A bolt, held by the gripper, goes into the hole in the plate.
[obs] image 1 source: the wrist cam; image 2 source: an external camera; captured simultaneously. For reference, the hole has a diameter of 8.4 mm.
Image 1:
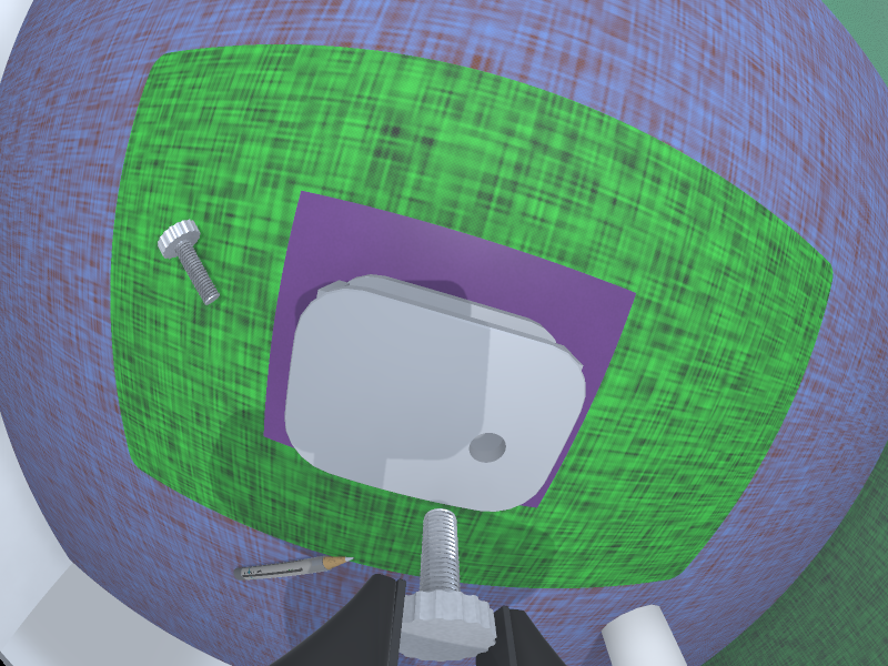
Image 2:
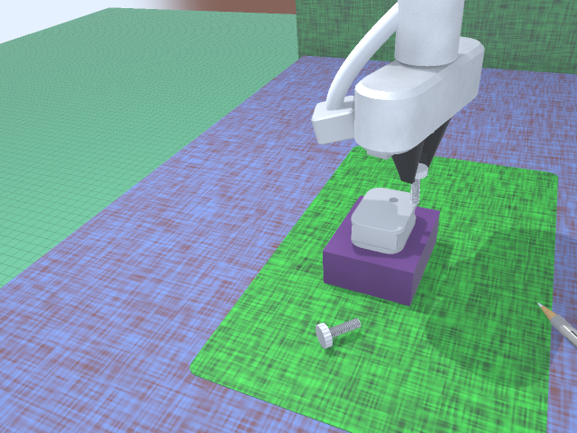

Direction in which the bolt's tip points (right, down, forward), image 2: [0.10, 0.83, 0.55]
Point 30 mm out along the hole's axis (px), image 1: (504, 550)
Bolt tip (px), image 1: (440, 519)
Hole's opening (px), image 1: (487, 448)
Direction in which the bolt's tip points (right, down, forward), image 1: [-0.02, -0.20, 0.98]
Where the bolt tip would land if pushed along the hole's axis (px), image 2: (414, 207)
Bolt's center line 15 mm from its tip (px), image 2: (415, 187)
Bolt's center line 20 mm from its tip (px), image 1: (439, 584)
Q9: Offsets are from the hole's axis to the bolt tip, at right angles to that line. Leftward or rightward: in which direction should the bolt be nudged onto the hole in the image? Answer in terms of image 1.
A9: Rightward
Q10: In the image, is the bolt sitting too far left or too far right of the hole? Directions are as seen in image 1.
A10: Left
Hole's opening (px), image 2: (393, 200)
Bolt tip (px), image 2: (414, 202)
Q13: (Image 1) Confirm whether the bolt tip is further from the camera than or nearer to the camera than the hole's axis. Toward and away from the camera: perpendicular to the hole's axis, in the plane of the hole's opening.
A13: Further
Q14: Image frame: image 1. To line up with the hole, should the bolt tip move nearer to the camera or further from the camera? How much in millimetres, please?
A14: 17 mm nearer
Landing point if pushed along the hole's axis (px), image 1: (440, 504)
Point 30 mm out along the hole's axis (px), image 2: (395, 170)
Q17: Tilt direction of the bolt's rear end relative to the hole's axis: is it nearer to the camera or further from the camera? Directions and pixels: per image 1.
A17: Nearer
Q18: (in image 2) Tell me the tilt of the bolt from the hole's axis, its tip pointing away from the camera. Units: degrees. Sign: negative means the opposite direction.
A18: -0.9
